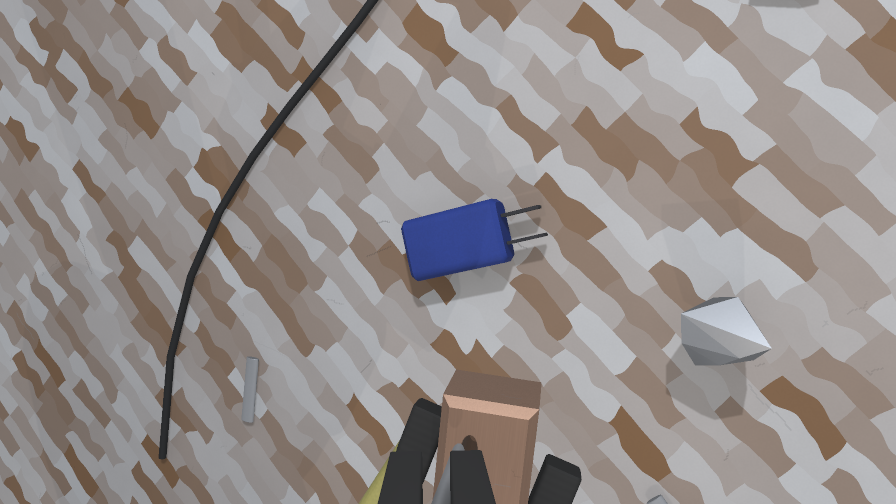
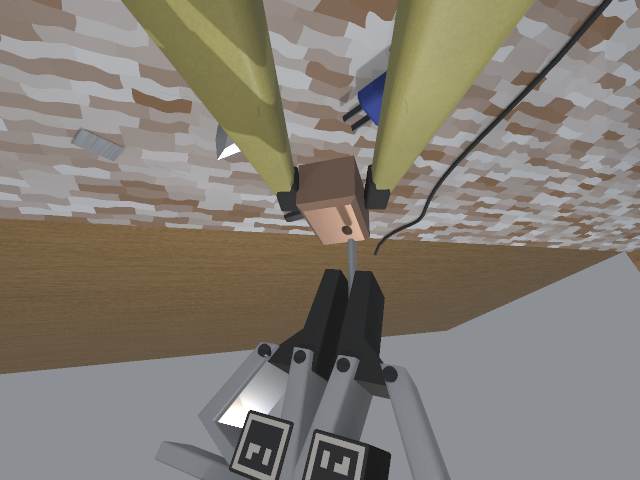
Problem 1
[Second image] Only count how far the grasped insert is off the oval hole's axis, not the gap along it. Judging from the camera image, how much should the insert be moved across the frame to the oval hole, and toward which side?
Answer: 2.1 mm toward the left

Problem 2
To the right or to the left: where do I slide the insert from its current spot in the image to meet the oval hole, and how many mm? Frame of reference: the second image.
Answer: To the left, 2.1 mm

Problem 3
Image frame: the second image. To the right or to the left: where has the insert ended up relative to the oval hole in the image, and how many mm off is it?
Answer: To the right, 2.1 mm

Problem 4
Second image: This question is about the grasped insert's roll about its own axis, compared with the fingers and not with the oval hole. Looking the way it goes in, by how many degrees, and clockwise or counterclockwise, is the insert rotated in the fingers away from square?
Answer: It's rotated 8° clockwise away from square.

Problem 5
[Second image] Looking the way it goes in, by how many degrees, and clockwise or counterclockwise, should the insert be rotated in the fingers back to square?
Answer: It should be rotated 8° counterclockwise back to square.
